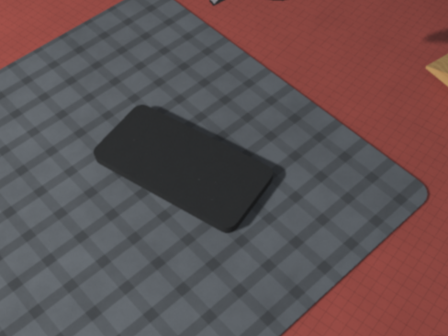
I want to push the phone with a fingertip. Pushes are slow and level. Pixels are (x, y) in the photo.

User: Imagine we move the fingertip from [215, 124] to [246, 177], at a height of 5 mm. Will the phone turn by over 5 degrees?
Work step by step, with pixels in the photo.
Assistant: In the photo, it goes mostly down.
The center of mass is at [182, 164].
The push's line passes right of the center of mass.
Pushing down, right of the center of mass, turns it clockwise.
Answer: Yes.
